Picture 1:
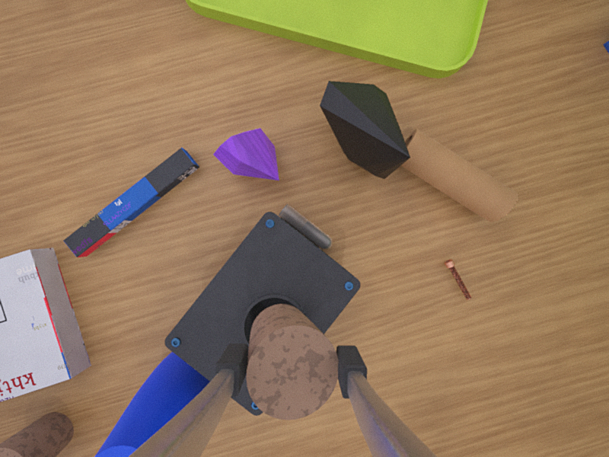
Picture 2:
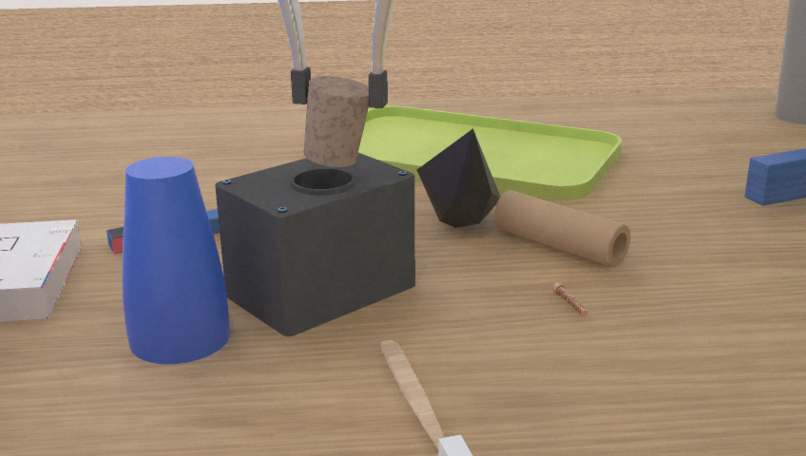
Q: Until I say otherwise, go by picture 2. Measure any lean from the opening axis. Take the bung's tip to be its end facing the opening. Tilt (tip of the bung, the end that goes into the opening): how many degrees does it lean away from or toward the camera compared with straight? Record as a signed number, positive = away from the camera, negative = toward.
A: 3°
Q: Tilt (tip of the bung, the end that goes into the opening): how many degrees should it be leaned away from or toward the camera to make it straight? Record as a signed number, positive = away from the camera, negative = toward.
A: -3°
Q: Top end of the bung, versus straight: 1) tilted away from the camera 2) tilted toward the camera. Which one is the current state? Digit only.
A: 2
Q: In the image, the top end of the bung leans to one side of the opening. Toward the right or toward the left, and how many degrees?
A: Toward the right, 10°
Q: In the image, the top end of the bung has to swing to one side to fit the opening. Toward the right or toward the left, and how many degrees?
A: Toward the left, 10°
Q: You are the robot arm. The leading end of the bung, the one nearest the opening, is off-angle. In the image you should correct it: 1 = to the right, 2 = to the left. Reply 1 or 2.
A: 1
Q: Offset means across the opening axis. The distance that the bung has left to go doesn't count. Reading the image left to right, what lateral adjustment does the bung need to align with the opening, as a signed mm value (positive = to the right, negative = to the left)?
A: -4.0 mm
